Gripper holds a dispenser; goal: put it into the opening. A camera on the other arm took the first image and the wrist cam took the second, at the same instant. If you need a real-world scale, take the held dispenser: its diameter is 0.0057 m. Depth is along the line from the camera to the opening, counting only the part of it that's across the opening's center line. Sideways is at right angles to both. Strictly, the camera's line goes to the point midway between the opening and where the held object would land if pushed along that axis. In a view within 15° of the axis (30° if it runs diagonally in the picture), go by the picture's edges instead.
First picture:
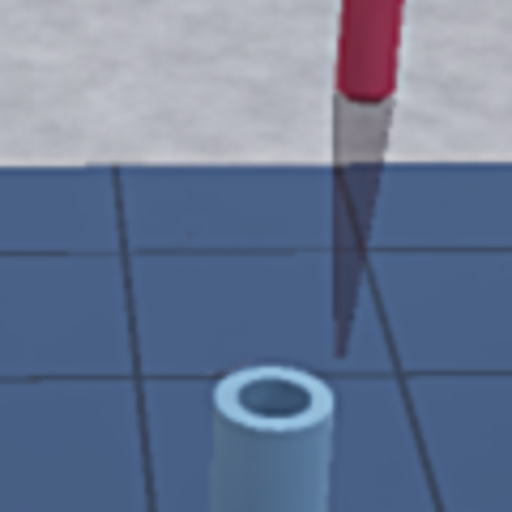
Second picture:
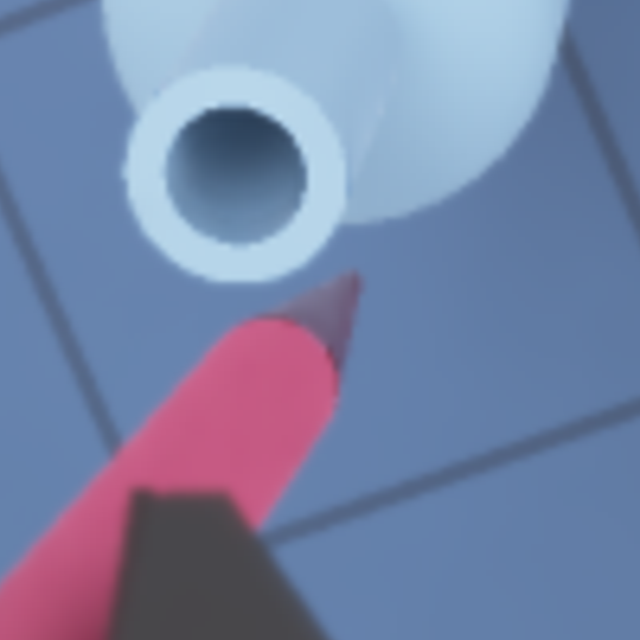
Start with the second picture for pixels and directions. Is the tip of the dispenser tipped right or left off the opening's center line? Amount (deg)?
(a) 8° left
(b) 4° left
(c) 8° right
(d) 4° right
d
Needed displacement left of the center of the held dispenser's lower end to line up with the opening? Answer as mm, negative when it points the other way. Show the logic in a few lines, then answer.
Tip at (351, 281), opening at (235, 175)
Gap along the axis ≈ 8.0 mm
Pushed straight in, it lands at (369, 234)
Its miss has a component of 146.4 px right
Scale that way ≈ 18.79 px/mm
Offset = 146.4 / 18.79 = 7.8 mm
Answer: 7.8
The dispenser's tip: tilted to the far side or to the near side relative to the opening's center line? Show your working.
If it were straight, the dispenser would be seen about 19° from end-on
It's seen about 12° from end-on
Its tail end leans 19 - 12 = 7° to the near side, so its tip points to the far side
Answer: Far side
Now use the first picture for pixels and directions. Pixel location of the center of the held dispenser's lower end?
(339, 357)
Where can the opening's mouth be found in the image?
(274, 397)
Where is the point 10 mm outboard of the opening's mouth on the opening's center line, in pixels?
(278, 311)
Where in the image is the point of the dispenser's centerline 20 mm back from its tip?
(357, 162)
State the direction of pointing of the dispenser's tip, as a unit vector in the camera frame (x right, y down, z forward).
[-0.05, 0.95, 0.31]
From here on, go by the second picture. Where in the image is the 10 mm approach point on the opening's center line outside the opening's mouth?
(205, 231)
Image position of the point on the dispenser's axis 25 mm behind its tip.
(278, 376)
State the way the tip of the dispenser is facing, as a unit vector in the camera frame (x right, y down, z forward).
[0.17, 0.00, 0.98]
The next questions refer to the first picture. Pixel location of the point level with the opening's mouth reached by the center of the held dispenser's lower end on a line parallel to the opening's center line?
(335, 427)
